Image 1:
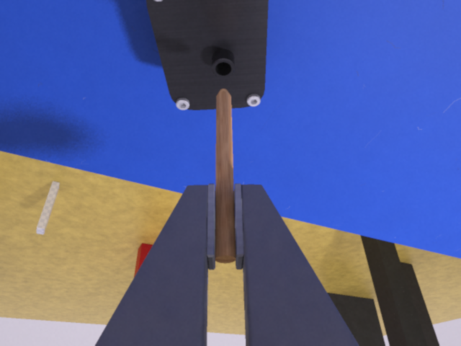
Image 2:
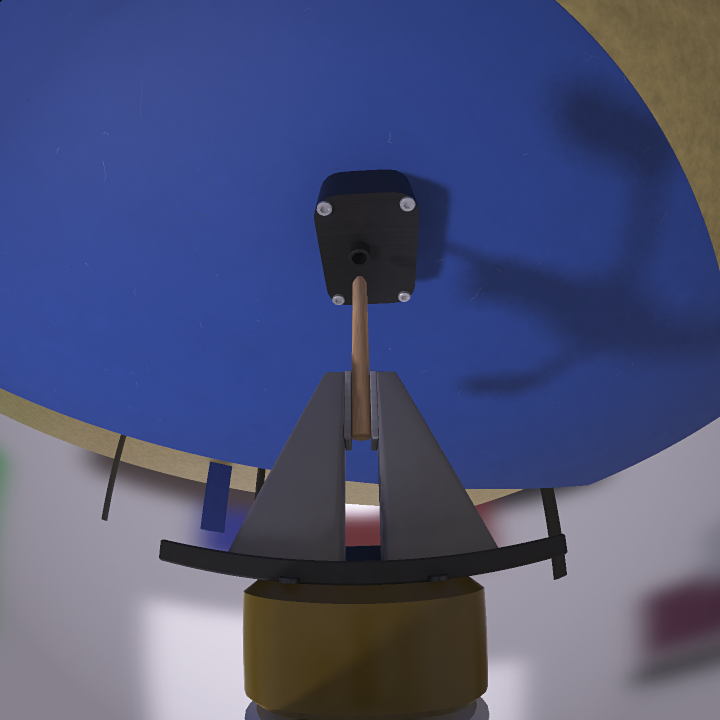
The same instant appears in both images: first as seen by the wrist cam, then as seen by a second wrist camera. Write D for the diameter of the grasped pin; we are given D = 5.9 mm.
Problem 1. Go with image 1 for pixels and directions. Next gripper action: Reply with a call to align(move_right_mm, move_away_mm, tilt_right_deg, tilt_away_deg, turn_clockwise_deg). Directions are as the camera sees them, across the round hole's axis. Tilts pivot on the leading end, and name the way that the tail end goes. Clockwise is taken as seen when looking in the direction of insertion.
align(0.0, 0.1, 0, 0, 0)
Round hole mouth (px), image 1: (223, 69)
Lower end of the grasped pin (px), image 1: (223, 91)
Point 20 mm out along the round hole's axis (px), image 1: (223, 101)
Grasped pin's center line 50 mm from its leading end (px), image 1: (224, 197)
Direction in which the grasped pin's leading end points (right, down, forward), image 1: [-0.02, -0.81, 0.58]
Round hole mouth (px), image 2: (359, 258)
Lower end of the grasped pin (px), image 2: (359, 278)
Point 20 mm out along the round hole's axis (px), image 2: (359, 286)
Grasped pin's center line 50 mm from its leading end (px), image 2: (360, 378)
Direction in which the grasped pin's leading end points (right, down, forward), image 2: [-0.02, -0.81, 0.58]
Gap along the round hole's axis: 15 mm
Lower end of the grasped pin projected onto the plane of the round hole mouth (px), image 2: (359, 258)
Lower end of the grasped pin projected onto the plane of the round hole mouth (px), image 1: (223, 68)
